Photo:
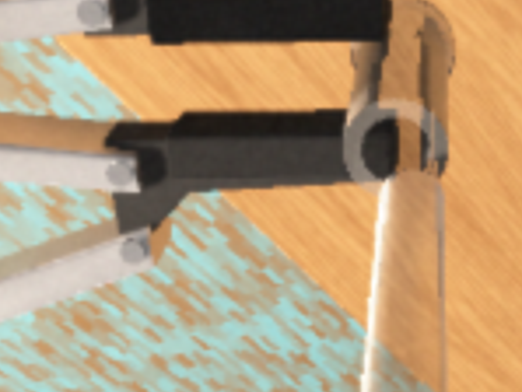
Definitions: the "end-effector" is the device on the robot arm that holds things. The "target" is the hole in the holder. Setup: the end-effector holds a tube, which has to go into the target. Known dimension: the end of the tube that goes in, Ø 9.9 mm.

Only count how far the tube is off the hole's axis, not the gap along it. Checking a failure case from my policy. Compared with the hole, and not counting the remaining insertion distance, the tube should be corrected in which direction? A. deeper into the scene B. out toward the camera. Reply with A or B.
B
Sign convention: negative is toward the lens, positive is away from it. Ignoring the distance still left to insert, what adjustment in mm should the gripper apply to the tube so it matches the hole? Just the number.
-7.3
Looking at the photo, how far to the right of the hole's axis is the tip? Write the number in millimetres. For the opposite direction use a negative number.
+2.9
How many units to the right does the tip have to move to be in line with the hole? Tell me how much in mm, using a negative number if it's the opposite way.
-2.9
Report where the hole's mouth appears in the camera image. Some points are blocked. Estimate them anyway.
x=395, y=150
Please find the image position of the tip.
x=412, y=197
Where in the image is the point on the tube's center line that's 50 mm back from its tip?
x=405, y=360
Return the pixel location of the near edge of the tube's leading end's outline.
x=413, y=169
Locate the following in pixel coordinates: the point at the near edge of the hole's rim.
x=397, y=116
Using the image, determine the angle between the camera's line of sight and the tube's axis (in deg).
23°
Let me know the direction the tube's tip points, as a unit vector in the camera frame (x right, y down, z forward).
[0.00, -0.53, 0.85]
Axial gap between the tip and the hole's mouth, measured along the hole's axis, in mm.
0.2 mm
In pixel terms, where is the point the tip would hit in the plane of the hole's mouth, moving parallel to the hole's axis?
x=412, y=196
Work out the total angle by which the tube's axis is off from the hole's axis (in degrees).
0°
